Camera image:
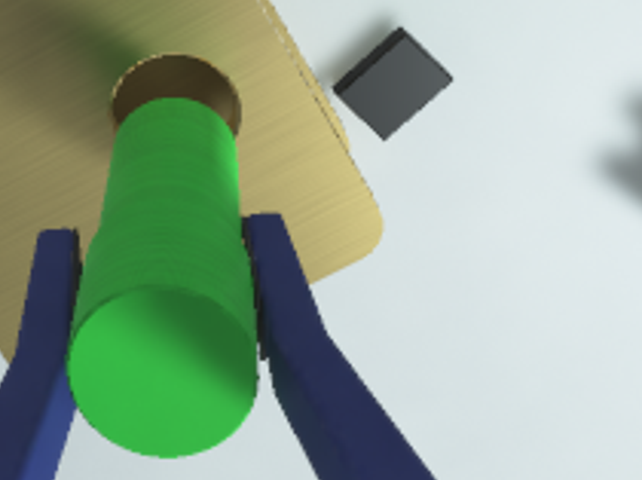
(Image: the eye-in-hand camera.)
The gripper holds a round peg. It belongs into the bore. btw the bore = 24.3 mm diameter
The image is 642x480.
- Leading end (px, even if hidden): [175, 153]
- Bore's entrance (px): [174, 115]
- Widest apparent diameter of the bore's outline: 126 px
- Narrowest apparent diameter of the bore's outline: 116 px
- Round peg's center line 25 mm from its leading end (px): [171, 218]
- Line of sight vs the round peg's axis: 25°
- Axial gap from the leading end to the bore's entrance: 8 mm
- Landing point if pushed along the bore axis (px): [172, 133]
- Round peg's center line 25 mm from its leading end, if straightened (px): [184, 225]

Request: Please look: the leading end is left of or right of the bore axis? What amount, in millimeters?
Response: Left, 1 mm

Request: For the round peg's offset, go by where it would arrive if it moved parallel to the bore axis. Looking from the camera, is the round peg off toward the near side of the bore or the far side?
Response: Far side

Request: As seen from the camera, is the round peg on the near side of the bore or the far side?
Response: far

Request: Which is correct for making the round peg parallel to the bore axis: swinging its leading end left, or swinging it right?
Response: Left

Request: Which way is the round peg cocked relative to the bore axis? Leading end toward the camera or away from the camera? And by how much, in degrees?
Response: Away, 3°

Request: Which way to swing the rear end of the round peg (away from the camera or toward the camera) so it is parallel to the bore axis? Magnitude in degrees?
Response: Away, 3°

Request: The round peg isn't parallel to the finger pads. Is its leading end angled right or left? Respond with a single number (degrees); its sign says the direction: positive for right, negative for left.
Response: 5
